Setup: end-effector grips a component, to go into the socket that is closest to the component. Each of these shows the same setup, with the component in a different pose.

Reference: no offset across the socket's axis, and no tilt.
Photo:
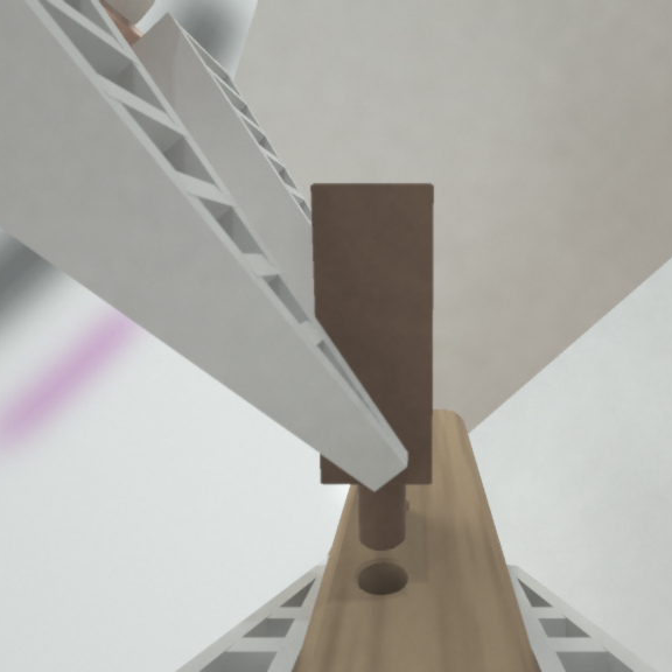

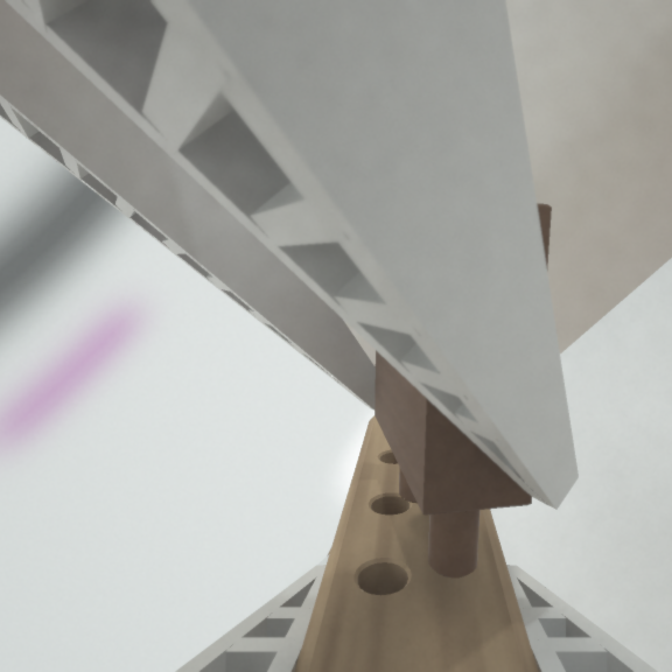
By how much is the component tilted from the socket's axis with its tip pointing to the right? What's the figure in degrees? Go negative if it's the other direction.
-1.8
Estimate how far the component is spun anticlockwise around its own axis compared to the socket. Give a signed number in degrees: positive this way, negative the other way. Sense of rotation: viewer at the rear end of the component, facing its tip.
13.4
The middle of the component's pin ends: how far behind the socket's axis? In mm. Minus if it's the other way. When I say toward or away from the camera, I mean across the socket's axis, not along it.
-3.6

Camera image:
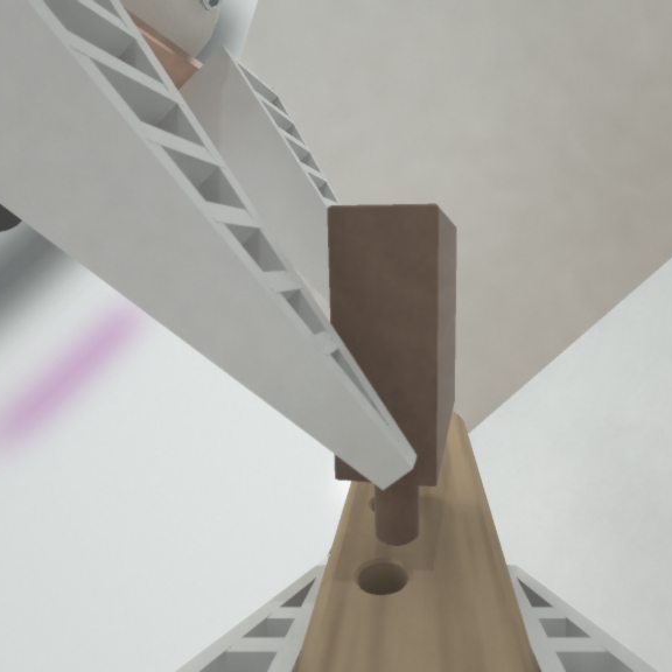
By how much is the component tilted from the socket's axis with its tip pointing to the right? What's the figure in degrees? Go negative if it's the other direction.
0.0
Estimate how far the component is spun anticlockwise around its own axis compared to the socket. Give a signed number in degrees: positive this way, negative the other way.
-8.1
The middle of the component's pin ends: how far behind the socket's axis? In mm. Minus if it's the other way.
4.3

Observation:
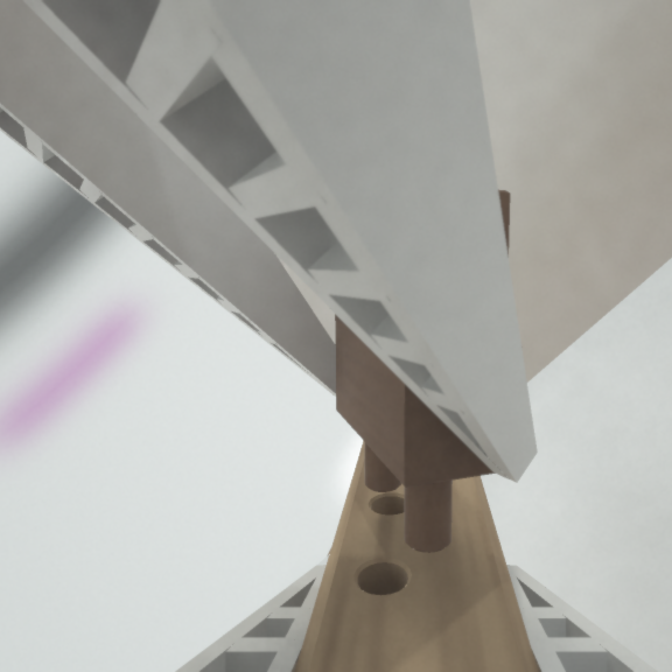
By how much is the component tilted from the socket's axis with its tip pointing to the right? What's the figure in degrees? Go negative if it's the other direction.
-0.6
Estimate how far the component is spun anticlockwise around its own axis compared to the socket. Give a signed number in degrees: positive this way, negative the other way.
21.7
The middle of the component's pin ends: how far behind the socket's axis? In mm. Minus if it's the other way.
-1.4

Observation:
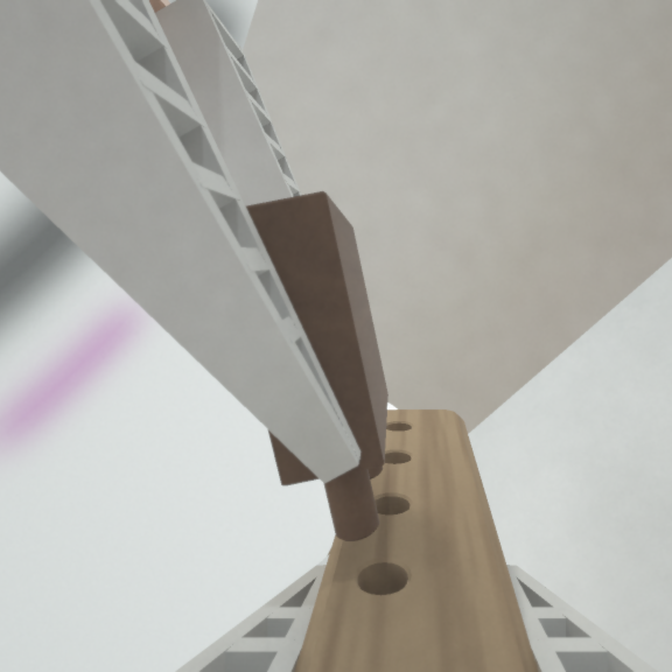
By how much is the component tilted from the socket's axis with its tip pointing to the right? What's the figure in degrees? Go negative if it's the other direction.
11.0
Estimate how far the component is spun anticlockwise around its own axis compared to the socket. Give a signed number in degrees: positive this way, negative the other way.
2.8
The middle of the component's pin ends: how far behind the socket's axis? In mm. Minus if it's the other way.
4.3

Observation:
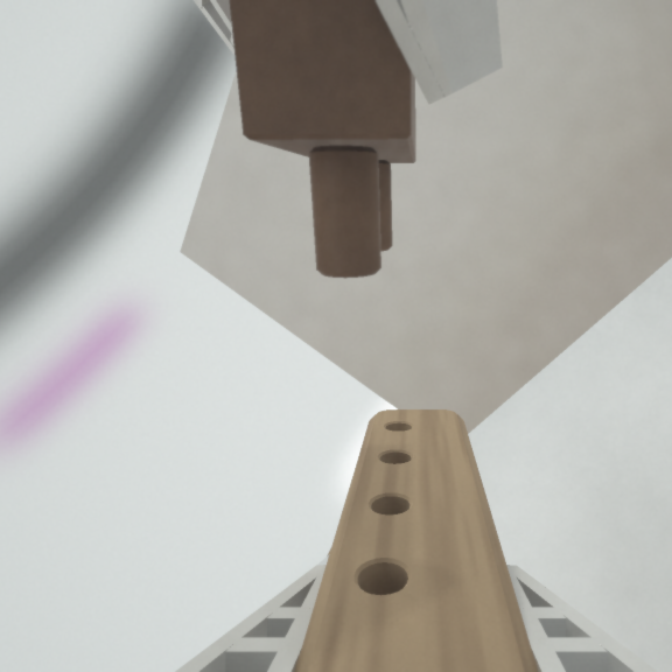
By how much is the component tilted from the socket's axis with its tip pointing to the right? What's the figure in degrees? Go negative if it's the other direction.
1.0
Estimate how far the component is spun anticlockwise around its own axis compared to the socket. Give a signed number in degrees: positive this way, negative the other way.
-0.5
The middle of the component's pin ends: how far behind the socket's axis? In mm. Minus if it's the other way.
-13.7
